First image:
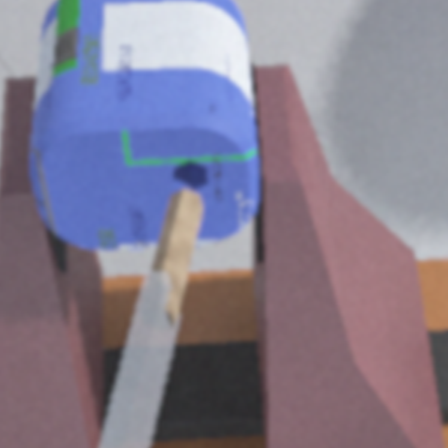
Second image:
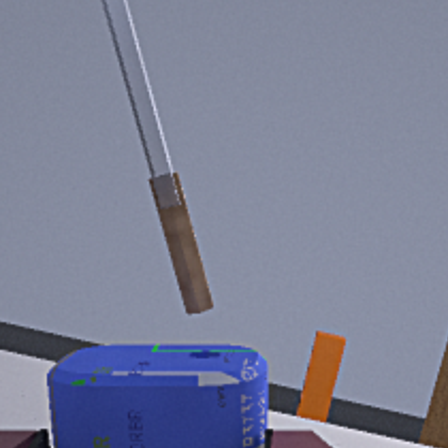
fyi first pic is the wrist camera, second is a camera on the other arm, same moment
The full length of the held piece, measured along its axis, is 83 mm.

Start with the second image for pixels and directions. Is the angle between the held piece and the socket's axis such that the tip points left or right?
Right
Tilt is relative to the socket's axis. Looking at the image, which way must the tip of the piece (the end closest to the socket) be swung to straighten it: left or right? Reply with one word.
left
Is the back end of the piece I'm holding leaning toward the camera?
Yes.
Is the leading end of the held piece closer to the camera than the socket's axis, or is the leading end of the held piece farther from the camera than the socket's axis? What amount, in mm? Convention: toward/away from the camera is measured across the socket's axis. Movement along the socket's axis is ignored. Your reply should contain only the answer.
Farther, 1.0 mm
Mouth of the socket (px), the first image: [190, 176]
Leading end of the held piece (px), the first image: [187, 200]
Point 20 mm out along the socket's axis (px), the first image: [195, 310]
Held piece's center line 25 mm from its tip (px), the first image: [137, 399]
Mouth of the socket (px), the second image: [204, 354]
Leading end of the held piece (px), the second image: [200, 309]
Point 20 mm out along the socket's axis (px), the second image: [198, 176]
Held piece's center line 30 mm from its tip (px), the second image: [123, 31]
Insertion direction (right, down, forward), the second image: [0.00, 0.96, 0.27]
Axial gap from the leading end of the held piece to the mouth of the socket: 5.1 mm
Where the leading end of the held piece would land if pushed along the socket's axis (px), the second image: [201, 352]
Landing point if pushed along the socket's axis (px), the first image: [186, 168]
